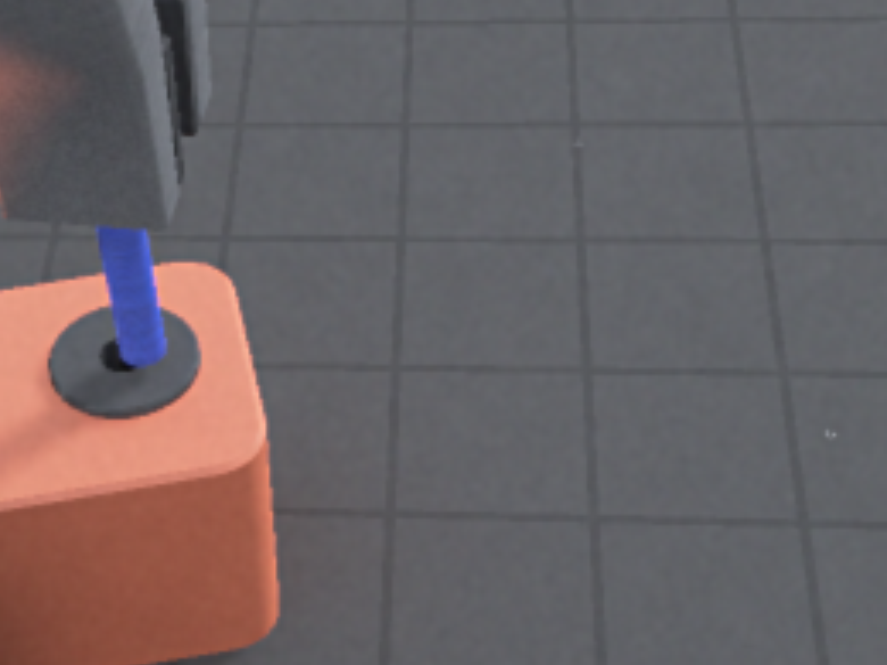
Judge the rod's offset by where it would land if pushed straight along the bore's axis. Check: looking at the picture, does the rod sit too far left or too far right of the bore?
Too far right
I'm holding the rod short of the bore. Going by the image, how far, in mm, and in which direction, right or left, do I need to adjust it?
2.4 mm, left
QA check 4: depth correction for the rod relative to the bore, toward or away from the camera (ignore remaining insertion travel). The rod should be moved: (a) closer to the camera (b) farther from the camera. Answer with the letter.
b
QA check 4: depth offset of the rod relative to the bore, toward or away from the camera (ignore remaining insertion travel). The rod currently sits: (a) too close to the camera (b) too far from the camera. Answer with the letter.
a
